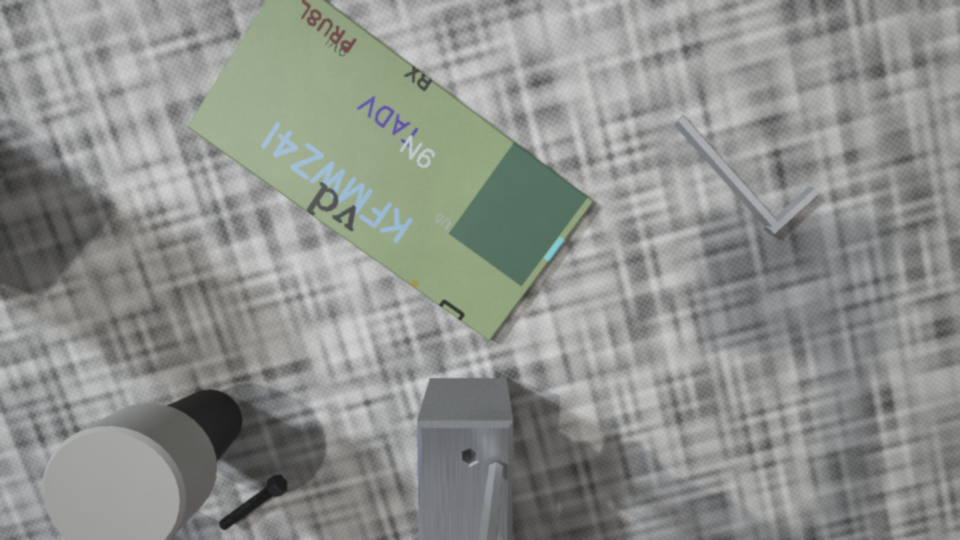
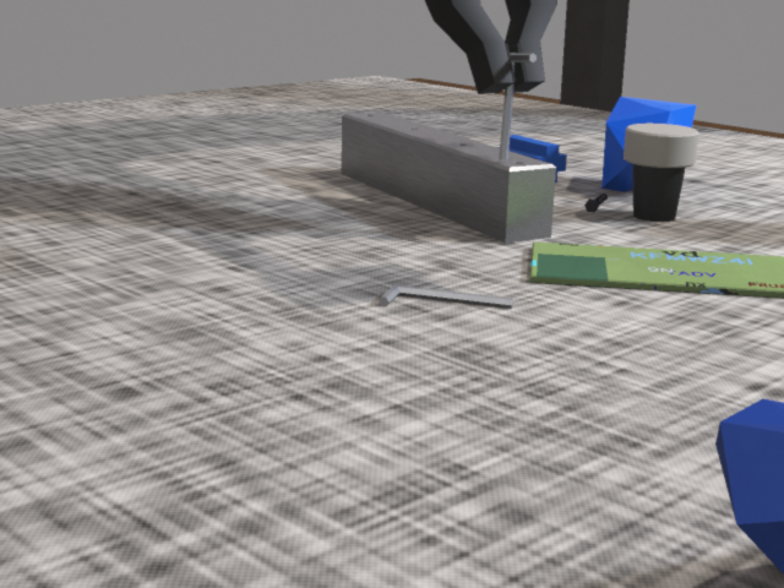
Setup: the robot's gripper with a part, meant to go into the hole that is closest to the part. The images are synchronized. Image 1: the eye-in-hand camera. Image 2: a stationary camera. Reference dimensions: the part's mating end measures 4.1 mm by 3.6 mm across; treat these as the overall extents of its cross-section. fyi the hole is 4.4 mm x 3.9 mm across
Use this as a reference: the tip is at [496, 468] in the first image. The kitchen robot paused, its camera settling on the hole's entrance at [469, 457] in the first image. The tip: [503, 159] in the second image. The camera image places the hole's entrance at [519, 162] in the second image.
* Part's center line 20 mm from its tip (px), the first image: [489, 524]
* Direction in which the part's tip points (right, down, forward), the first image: [0.11, -0.22, 0.97]
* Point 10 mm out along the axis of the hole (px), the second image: [520, 140]
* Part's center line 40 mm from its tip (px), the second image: [511, 70]
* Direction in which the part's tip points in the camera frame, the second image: [-0.07, 0.99, 0.15]
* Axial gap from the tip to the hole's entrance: 1 mm
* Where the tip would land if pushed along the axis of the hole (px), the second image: [503, 162]
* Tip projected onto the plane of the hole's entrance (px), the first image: [495, 465]
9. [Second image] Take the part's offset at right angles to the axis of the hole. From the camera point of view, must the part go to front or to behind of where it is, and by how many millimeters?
To behind, 2 mm
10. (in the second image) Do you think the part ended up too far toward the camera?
Yes
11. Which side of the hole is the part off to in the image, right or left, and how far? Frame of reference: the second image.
Left, 7 mm
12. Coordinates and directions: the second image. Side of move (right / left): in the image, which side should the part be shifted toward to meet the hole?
Right
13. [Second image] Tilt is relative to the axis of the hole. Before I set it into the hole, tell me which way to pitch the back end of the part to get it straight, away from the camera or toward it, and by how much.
Toward the camera by 8°
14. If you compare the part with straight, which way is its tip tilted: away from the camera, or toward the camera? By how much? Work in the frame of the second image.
Toward the camera, 8 degrees
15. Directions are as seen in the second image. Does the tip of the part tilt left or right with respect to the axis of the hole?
Left
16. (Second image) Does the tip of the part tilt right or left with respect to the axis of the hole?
Left
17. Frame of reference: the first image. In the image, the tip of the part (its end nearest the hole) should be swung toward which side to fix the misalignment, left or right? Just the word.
left
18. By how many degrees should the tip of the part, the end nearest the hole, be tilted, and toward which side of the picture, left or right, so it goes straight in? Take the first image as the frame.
6° to the left
